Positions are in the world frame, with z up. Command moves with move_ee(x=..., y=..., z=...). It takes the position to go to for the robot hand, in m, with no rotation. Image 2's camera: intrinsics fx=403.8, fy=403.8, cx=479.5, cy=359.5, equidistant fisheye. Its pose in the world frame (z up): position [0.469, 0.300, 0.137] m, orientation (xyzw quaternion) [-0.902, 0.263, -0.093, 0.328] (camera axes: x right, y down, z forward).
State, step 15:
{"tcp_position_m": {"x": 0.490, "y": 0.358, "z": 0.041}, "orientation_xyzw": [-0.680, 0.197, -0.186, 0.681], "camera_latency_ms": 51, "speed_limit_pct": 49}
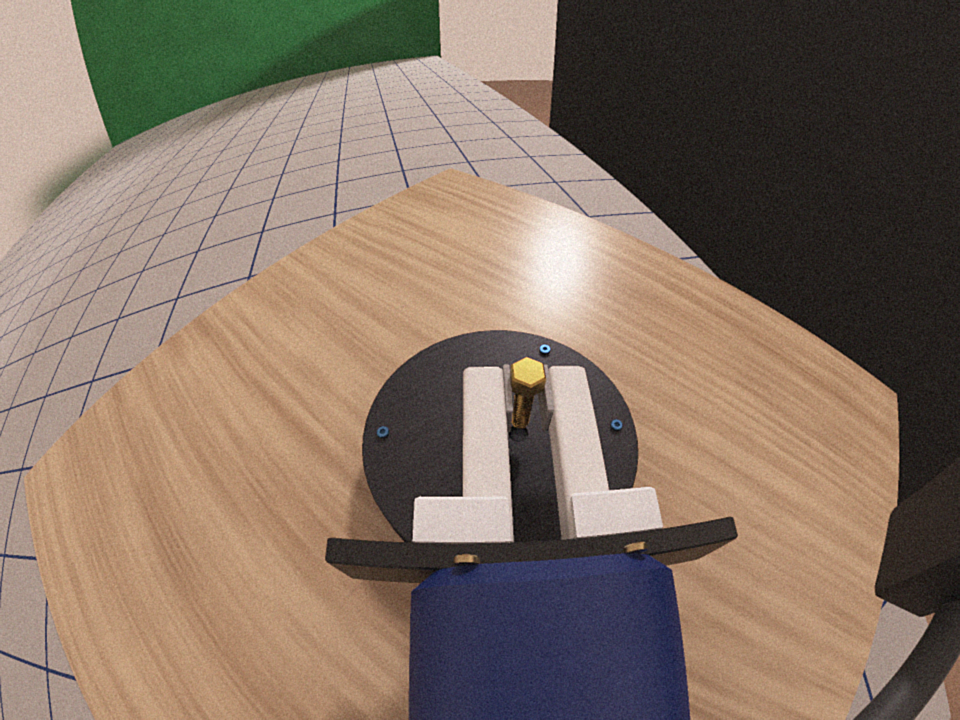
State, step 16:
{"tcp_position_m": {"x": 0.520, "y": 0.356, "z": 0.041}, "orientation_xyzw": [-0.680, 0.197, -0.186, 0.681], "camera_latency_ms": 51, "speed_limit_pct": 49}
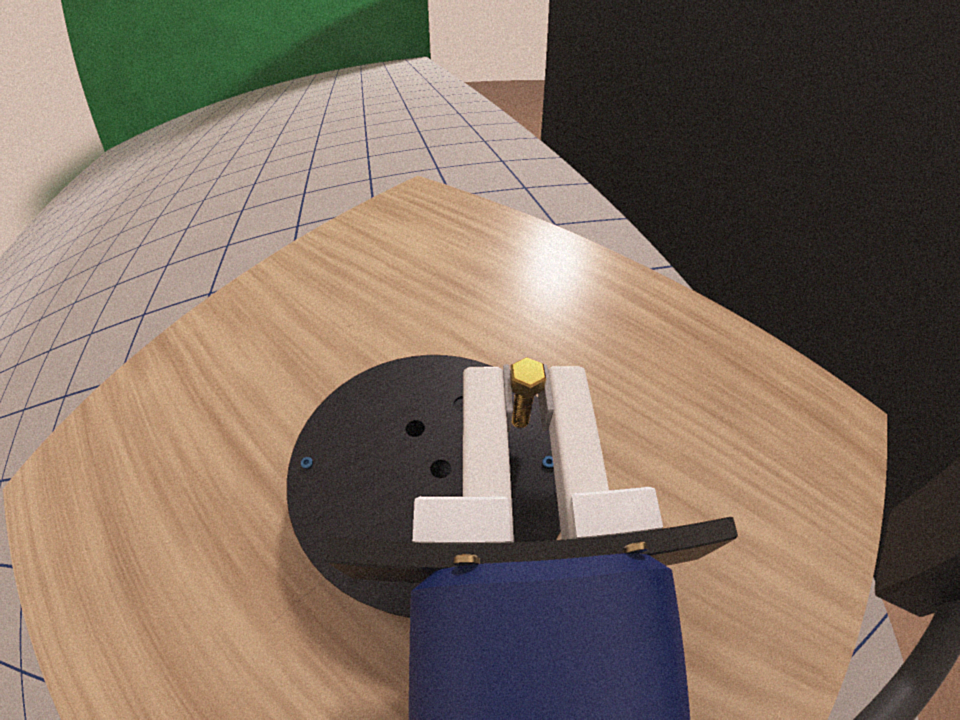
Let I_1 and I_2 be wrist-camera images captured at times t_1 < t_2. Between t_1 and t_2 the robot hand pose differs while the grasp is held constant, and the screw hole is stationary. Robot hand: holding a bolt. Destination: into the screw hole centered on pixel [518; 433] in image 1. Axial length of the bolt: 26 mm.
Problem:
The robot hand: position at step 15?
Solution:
{"x": 0.490, "y": 0.358, "z": 0.041}

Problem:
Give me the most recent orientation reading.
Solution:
[-0.680, 0.197, -0.186, 0.681]

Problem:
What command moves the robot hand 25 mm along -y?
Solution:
move_ee(x=0.520, y=0.331, z=0.041)
